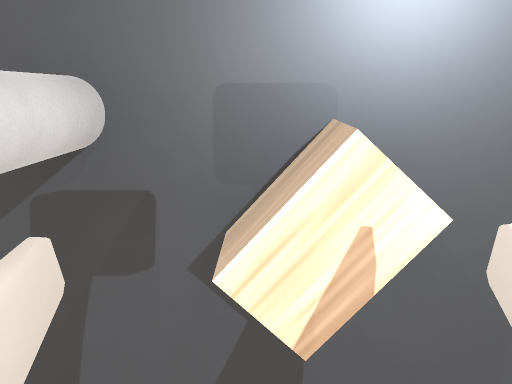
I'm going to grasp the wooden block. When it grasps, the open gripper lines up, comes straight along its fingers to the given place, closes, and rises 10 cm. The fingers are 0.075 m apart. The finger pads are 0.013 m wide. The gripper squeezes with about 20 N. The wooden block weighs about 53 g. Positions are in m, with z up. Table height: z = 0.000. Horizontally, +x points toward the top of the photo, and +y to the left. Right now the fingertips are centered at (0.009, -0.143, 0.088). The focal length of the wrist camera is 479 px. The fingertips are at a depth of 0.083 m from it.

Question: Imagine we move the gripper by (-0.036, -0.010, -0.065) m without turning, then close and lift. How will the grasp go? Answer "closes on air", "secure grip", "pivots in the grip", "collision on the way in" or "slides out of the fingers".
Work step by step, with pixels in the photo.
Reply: Open fingertips: (183, 299) and (417, 293)
Their height above the table: 0.024 m
Way in: clear.
The fingers overlap it by 0.024 m from their tips.
They meet a corner or a slope.
That's too steep for friction to hold.
Answer: slides out of the fingers

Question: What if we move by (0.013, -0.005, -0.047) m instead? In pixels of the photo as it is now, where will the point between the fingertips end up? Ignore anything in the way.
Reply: (288, 150)

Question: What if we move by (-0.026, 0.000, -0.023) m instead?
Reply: (270, 329)

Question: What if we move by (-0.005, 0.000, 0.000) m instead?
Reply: (272, 282)

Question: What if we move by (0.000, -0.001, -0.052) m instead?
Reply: (273, 193)

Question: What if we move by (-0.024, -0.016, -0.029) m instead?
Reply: (336, 308)

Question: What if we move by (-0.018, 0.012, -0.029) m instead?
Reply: (220, 287)
